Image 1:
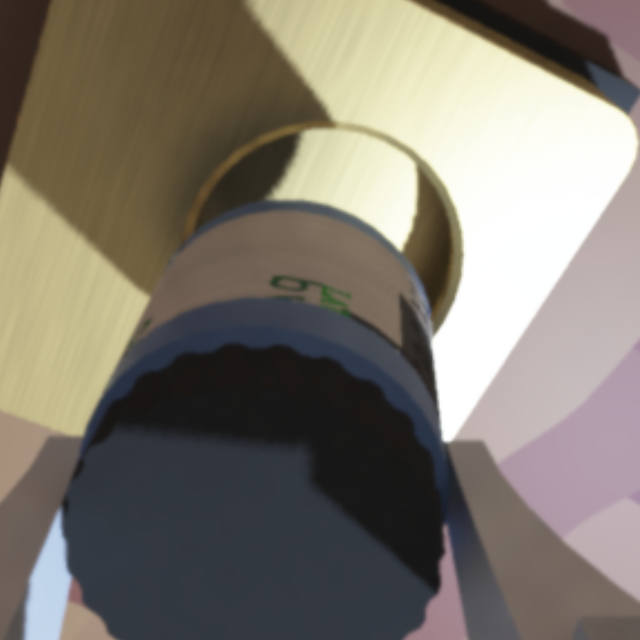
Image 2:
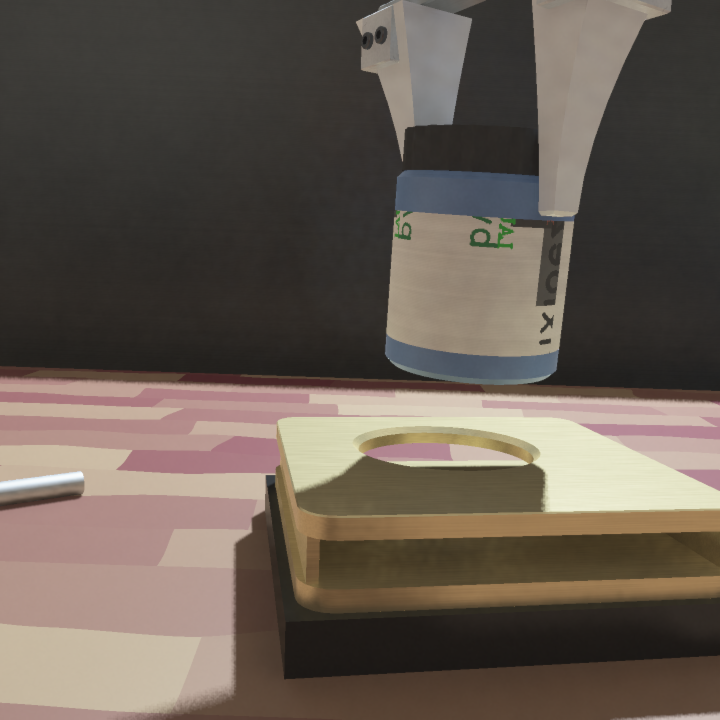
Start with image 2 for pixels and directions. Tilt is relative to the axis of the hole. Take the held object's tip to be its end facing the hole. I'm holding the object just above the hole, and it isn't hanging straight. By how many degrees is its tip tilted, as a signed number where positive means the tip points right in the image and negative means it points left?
-2°

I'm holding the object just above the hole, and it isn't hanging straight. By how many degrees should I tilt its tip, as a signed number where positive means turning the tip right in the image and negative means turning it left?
2°

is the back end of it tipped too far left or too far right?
right

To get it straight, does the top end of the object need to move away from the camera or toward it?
Away

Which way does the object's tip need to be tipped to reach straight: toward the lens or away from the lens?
Toward the lens, by 5°.

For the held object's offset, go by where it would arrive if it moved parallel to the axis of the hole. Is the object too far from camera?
No

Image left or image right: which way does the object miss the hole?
Image right

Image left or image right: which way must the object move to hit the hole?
Image left

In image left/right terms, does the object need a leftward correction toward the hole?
Yes
